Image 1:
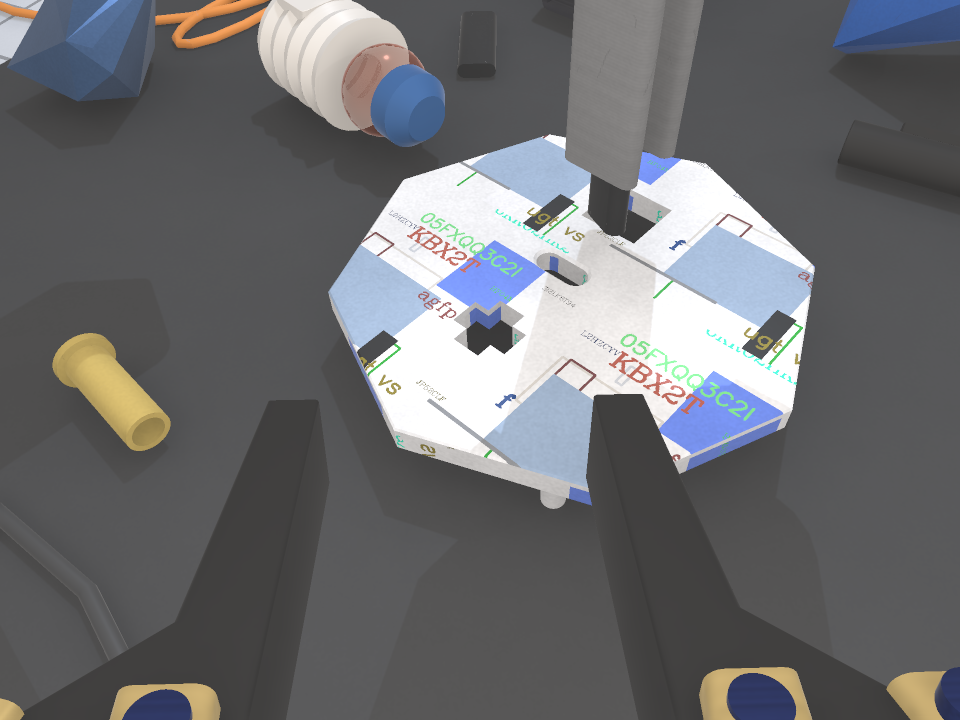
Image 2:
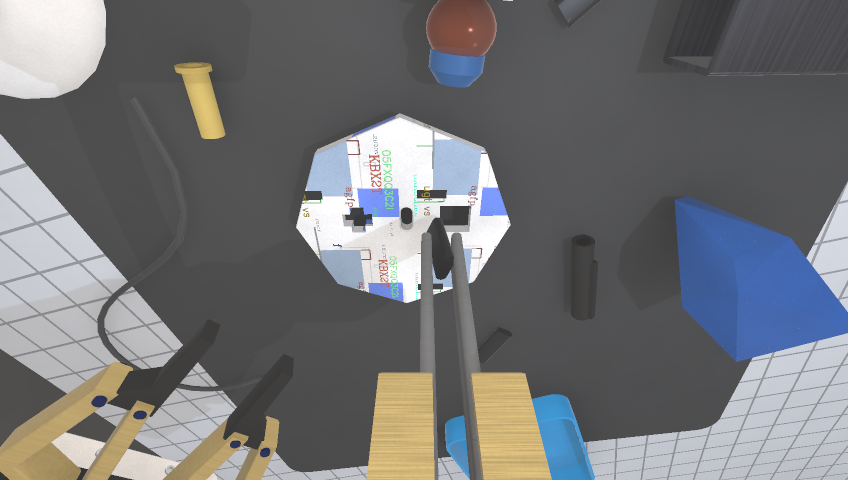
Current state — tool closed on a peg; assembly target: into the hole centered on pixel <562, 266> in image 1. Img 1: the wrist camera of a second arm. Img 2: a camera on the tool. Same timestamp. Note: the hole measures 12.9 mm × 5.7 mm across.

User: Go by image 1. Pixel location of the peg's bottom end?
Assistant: (606, 220)

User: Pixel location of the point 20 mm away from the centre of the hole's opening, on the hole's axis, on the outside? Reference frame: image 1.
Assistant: (566, 193)

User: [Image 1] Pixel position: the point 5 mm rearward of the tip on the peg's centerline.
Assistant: (608, 201)

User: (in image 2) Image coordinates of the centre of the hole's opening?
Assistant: (406, 219)

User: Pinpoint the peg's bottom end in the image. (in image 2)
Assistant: (433, 228)

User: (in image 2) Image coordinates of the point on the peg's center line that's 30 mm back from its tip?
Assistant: (444, 264)

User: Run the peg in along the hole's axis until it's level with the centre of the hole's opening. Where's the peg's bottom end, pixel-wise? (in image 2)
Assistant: (433, 222)

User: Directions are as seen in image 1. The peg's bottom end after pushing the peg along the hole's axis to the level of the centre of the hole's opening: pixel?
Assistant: (604, 239)

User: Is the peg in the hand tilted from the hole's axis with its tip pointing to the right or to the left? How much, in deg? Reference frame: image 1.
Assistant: 0 degrees

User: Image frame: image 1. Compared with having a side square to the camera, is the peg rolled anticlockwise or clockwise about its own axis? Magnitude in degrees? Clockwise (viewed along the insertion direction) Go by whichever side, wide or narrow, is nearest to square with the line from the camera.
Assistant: Anticlockwise, 31 degrees

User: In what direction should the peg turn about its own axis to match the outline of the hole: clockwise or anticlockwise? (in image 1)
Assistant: Anticlockwise

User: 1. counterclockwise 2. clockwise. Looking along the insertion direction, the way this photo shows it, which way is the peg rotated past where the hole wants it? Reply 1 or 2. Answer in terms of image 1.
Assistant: 2

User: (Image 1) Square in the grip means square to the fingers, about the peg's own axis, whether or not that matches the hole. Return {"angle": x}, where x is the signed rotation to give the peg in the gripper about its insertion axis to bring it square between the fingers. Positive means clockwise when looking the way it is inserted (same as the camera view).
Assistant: {"angle": -26}

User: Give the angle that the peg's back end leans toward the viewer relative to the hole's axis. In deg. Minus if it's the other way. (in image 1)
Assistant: -7

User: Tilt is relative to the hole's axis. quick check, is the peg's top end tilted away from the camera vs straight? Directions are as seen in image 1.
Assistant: yes

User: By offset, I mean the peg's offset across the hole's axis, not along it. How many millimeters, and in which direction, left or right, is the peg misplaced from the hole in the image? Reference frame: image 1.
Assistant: 9 mm, right

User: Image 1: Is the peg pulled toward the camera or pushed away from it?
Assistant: pushed

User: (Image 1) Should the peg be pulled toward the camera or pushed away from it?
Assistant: pulled
